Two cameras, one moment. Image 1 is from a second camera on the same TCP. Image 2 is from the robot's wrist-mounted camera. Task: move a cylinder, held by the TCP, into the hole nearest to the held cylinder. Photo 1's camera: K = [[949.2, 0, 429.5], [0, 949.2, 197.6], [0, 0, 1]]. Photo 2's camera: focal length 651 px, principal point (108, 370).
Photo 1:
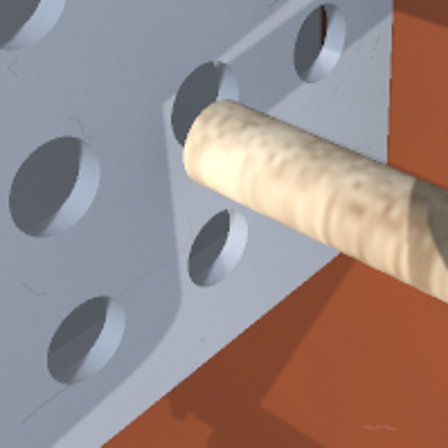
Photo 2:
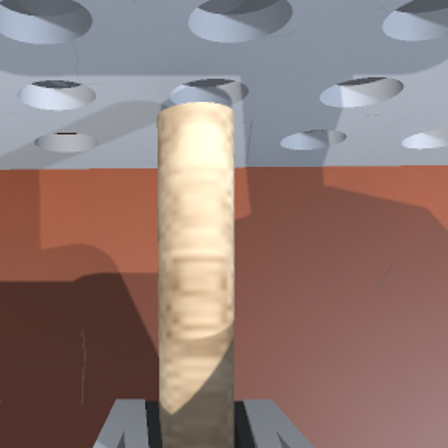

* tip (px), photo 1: (216, 142)
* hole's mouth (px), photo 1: (206, 106)
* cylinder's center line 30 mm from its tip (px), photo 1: (414, 231)
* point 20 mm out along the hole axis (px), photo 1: (330, 159)
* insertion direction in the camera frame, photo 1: [-0.83, -0.36, 0.42]
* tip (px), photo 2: (195, 116)
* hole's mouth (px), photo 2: (208, 94)
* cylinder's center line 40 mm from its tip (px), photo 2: (196, 384)
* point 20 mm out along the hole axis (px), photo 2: (209, 226)
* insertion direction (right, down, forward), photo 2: [-0.01, -1.00, -0.04]
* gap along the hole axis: 4.2 mm
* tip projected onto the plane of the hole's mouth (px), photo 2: (194, 87)
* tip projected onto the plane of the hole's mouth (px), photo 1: (192, 131)

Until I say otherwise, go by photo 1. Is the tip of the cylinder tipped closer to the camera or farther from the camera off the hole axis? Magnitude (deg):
0 degrees

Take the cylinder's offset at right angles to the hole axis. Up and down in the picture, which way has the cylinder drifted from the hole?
Down

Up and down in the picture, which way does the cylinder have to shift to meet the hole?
Up

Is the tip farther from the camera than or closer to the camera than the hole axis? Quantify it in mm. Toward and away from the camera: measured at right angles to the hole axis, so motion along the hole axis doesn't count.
closer, 0.4 mm

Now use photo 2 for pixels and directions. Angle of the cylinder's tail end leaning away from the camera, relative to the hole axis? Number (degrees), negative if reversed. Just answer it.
0
